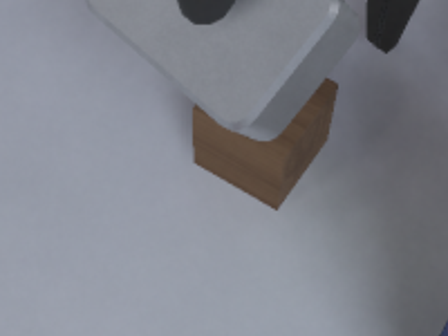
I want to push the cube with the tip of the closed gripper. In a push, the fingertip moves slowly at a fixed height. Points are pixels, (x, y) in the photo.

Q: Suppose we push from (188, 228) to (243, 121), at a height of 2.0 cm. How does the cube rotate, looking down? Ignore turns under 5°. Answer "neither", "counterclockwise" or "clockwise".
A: clockwise
